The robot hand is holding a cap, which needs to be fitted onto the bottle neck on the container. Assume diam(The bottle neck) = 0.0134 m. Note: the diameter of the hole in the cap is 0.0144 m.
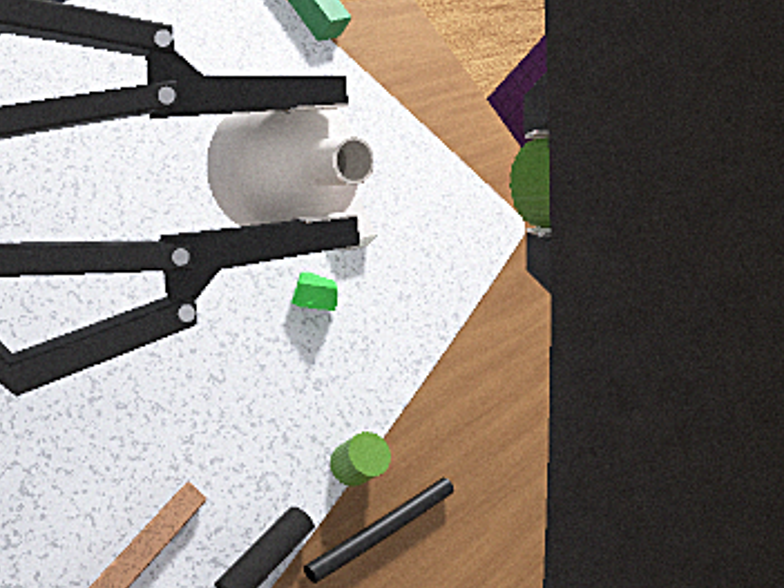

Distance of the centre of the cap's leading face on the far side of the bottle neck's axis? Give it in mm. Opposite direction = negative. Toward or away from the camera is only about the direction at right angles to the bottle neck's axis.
3.6
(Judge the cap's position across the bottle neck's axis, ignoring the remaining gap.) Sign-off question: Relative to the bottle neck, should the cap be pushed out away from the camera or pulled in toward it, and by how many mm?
In toward the camera, 3.6 mm
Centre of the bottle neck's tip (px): x=354, y=160
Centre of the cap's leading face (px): x=541, y=182
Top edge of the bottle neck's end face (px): x=353, y=135
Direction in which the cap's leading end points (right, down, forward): [-0.58, 0.02, 0.82]
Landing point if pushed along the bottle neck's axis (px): x=366, y=185
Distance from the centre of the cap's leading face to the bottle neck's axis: 7.7 mm
